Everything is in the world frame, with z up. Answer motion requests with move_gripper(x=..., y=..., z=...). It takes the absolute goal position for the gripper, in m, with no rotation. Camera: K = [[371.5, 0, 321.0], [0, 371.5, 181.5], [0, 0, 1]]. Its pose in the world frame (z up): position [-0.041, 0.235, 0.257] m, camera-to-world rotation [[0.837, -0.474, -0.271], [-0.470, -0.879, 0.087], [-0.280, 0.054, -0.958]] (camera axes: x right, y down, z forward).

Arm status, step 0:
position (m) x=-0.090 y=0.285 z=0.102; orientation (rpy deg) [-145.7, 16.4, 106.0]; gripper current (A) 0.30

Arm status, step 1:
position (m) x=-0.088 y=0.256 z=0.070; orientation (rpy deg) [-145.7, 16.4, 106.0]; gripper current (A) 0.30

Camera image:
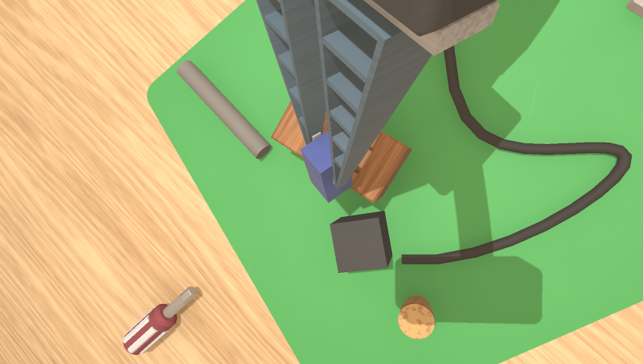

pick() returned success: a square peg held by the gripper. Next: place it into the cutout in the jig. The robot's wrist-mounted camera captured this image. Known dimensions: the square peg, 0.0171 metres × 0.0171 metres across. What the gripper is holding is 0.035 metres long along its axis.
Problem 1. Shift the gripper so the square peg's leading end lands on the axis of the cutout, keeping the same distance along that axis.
move_gripper(x=-0.071, y=0.266, z=0.070)
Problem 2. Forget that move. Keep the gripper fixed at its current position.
move_gripper(x=-0.088, y=0.256, z=0.070)
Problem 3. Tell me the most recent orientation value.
[-145.7, 16.4, 106.0]
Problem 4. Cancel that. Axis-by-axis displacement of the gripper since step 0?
x=0.002 y=-0.029 z=-0.032
